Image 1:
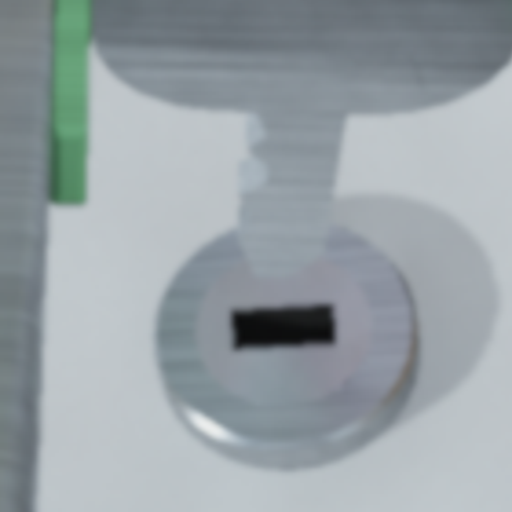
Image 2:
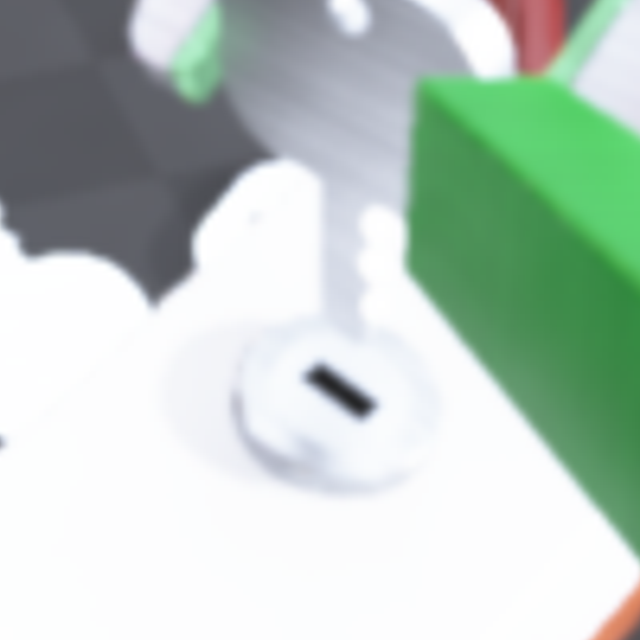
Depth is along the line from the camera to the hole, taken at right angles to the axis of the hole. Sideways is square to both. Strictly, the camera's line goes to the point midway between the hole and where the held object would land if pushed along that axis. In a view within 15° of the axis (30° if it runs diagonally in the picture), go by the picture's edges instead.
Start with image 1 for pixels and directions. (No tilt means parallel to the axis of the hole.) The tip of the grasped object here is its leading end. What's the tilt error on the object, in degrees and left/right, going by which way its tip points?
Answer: 10° left
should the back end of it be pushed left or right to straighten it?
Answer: left
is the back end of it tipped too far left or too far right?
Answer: right
